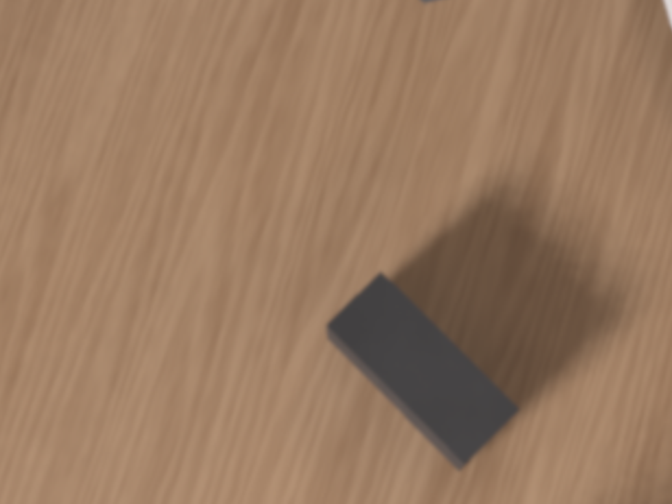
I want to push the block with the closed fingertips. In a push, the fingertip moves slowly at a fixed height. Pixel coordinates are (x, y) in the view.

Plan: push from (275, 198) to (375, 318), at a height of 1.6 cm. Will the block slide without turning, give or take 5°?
Yes.
